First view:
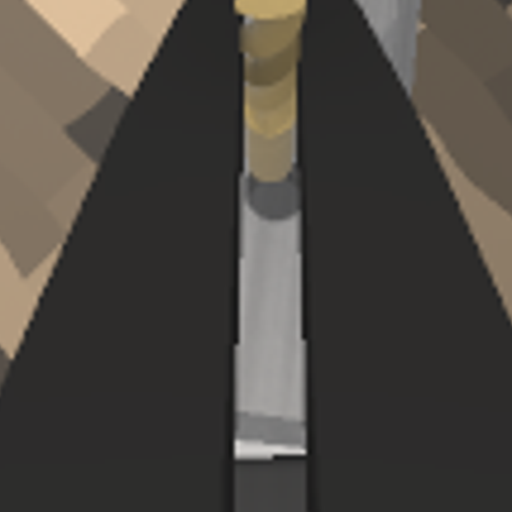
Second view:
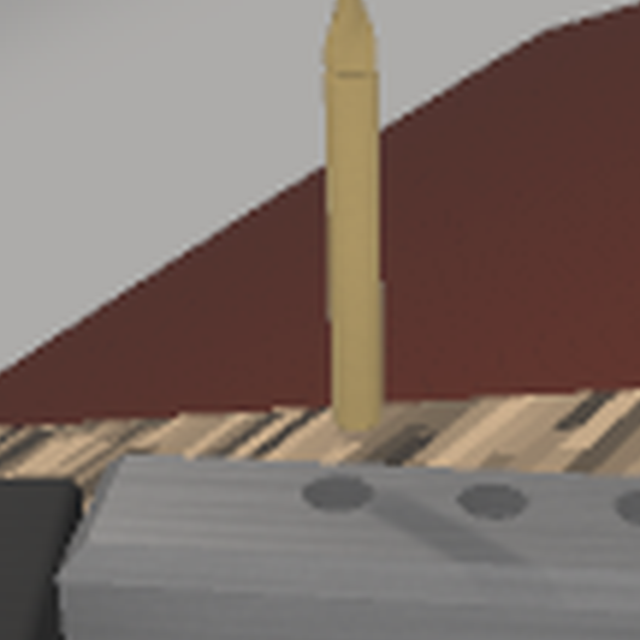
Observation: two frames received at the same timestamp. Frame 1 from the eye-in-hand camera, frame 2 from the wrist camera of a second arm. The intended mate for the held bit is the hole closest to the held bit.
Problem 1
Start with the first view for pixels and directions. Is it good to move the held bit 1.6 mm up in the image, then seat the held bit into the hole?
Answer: Not yet. That move goes the wrong way. Shift the held bit 1.6 mm down in the image. Then guide it straight in.
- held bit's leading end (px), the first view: (270, 160)
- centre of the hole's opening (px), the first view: (276, 188)
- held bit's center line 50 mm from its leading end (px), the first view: (270, 48)
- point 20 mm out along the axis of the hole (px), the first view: (276, 157)
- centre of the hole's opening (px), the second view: (338, 492)
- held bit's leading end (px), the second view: (357, 422)
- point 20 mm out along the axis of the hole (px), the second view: (332, 257)
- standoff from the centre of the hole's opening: 5.9 mm
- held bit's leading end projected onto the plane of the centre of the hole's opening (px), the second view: (358, 488)
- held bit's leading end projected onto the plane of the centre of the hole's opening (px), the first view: (270, 169)

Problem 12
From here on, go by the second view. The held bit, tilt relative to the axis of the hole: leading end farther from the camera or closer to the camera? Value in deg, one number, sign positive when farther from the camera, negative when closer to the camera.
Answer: 0

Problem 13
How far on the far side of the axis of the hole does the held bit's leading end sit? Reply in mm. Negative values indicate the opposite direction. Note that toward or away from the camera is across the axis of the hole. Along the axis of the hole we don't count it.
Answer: +0.5
